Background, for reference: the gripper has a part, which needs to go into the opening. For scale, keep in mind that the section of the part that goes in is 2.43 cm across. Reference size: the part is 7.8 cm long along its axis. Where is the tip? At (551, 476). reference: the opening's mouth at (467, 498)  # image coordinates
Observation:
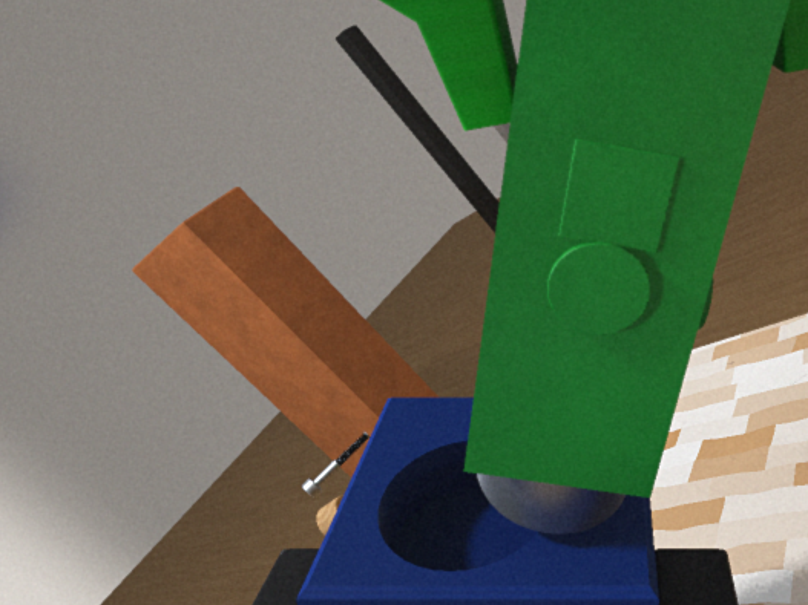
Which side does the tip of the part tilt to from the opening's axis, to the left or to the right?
left
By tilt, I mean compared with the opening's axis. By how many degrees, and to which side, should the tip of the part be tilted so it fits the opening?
11° to the right
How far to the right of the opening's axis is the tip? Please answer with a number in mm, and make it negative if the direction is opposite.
13.8
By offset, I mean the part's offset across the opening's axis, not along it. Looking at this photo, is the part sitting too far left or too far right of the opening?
It's sitting too far right.
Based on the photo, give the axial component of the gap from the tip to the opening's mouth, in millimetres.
2.8
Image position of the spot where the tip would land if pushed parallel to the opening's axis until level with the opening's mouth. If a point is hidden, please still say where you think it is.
(552, 489)
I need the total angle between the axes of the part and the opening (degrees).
11
